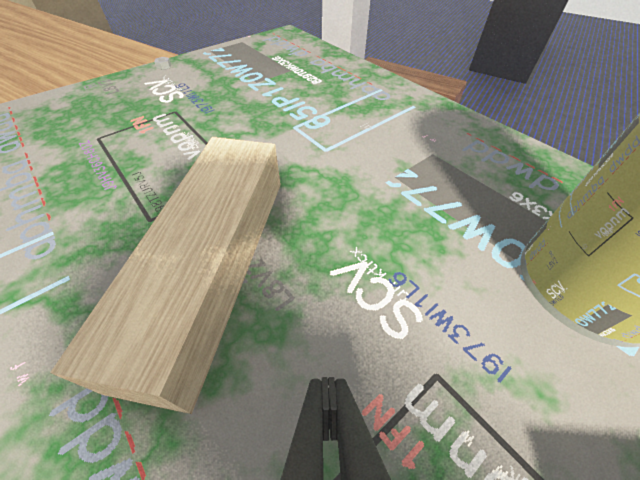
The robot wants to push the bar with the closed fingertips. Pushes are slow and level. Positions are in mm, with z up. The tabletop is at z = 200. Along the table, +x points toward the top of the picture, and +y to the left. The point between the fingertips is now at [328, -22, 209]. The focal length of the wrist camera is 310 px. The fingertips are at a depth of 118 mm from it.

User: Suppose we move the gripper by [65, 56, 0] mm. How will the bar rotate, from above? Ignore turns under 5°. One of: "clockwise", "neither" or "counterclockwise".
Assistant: neither

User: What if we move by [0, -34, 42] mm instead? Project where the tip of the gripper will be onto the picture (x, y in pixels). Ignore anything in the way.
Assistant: [455, 353]
